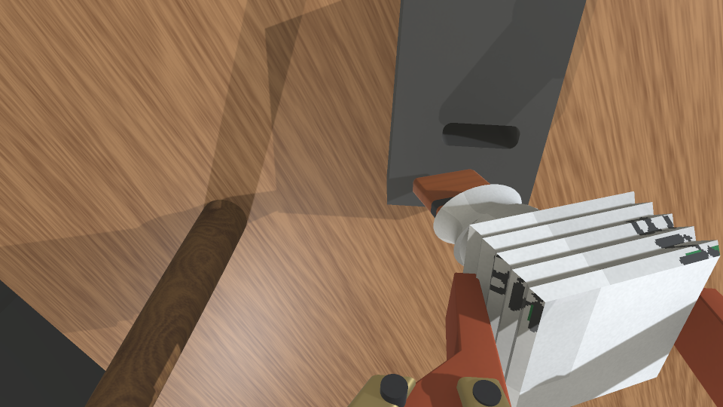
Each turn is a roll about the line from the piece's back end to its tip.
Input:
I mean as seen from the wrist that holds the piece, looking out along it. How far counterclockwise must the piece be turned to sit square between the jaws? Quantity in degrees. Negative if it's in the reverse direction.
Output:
-3

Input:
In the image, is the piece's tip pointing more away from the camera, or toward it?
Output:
Away

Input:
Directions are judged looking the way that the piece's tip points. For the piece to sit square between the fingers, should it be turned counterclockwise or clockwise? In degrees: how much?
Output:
3° clockwise

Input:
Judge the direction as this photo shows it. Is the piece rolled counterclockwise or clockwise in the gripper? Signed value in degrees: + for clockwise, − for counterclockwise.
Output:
-3
